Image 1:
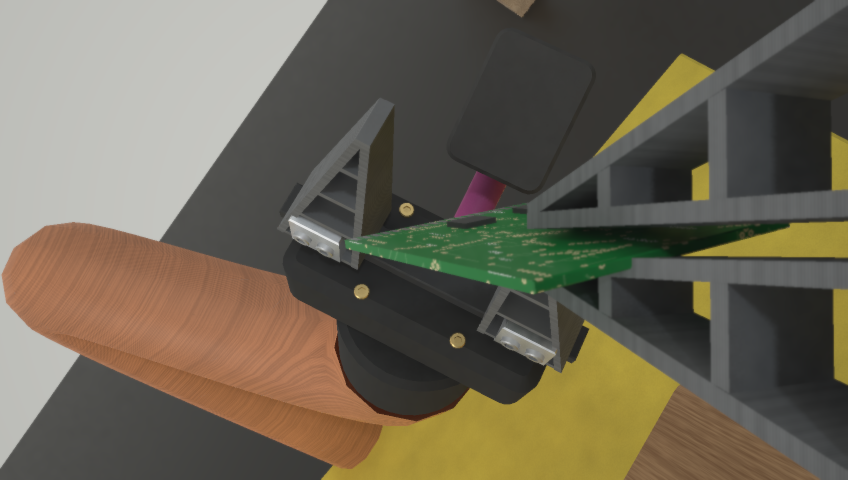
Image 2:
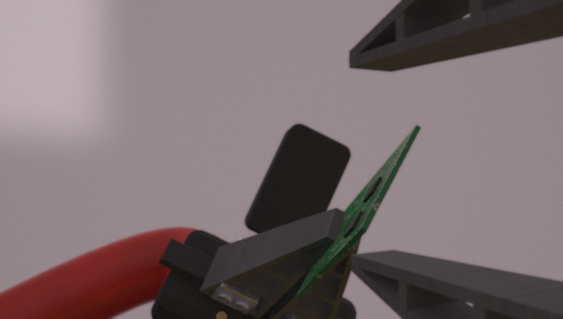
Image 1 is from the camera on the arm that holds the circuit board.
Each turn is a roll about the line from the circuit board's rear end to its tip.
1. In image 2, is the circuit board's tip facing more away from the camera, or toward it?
toward
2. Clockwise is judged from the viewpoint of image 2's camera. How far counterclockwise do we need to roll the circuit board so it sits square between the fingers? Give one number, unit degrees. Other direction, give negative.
11
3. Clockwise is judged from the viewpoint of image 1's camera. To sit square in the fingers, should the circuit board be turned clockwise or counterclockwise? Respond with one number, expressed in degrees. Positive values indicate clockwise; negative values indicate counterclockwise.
11
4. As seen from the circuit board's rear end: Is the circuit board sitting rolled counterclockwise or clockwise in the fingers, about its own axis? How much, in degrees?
counterclockwise, 11 deg
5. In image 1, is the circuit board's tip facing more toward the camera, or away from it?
away
